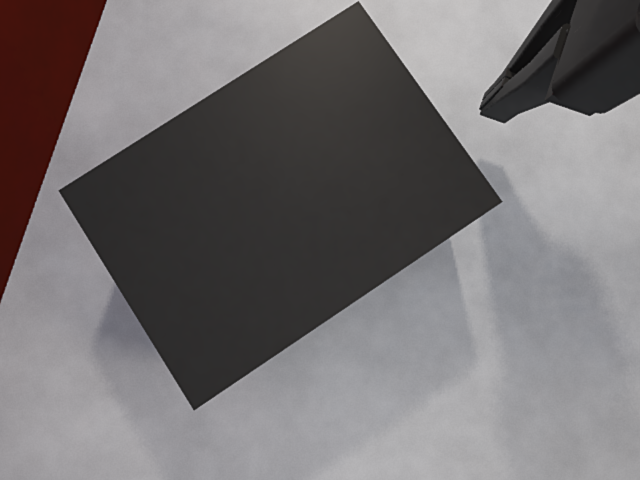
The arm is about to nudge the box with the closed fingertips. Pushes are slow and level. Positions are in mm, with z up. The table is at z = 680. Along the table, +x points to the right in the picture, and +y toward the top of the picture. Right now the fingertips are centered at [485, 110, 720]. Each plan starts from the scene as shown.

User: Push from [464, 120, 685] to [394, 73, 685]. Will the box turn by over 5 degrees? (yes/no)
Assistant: no

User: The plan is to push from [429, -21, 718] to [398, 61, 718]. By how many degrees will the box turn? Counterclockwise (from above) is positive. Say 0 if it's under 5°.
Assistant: 32

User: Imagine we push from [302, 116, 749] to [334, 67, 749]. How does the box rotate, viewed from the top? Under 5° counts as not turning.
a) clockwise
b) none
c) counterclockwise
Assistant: b

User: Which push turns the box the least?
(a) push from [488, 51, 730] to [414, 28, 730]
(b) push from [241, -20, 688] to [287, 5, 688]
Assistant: (b)

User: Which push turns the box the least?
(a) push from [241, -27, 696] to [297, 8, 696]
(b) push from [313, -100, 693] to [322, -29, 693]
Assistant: (a)

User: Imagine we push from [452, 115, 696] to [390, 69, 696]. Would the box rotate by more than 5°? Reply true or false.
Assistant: false

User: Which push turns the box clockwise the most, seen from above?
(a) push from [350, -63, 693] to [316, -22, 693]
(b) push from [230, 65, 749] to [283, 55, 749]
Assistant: (a)

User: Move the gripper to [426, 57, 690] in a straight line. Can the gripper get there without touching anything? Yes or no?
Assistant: No

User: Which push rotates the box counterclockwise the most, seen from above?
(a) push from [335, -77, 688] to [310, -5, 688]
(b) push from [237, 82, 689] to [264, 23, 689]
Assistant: (b)
